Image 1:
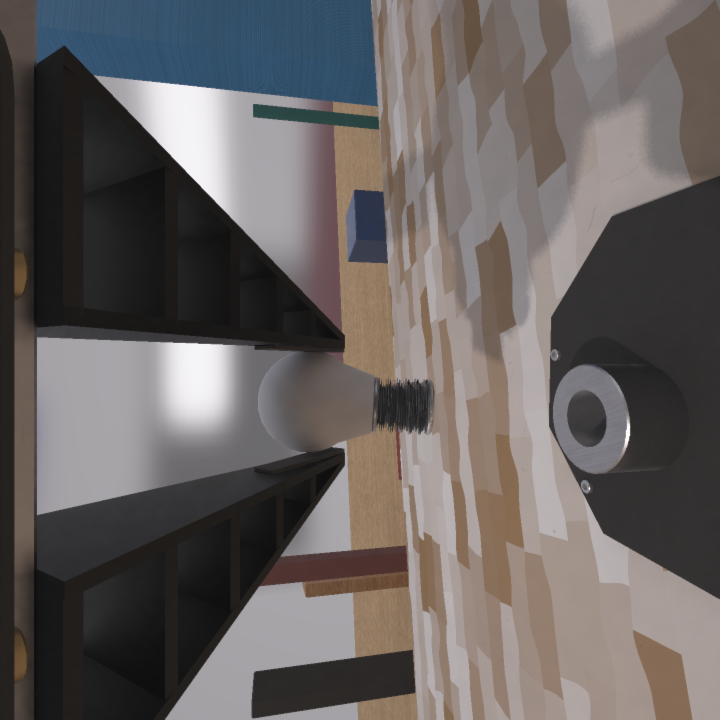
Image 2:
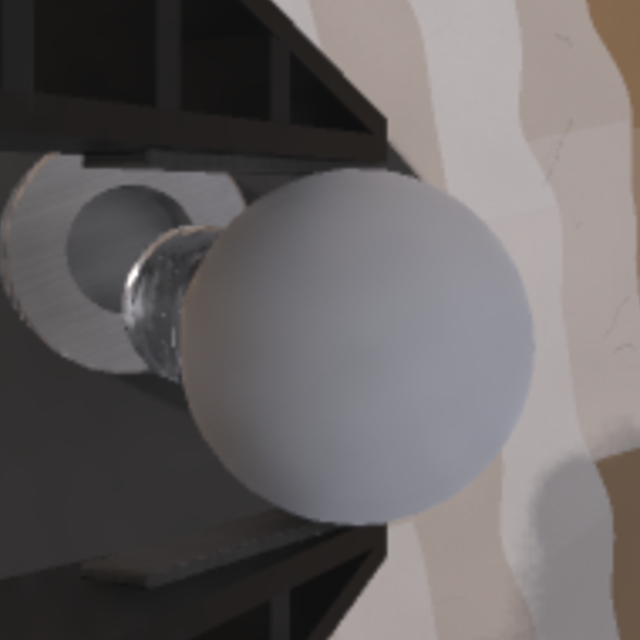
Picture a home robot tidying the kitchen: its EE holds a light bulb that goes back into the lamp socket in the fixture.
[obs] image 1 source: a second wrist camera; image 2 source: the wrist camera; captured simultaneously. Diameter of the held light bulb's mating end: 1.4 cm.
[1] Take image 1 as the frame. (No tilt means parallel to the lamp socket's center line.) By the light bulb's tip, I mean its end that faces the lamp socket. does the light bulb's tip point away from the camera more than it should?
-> no
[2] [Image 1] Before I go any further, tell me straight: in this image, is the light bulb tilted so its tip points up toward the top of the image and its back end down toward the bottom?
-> No
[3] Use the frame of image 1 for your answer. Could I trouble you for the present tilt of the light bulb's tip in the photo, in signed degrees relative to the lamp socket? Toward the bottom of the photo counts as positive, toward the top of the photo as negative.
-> +5°
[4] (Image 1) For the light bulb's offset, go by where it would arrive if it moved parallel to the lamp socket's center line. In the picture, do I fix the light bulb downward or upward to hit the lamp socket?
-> Fix it downward in the picture.
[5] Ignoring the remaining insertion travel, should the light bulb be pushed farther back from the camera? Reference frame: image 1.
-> Yes.
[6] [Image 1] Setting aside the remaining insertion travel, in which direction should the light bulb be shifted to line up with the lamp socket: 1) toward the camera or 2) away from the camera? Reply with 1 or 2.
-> 2
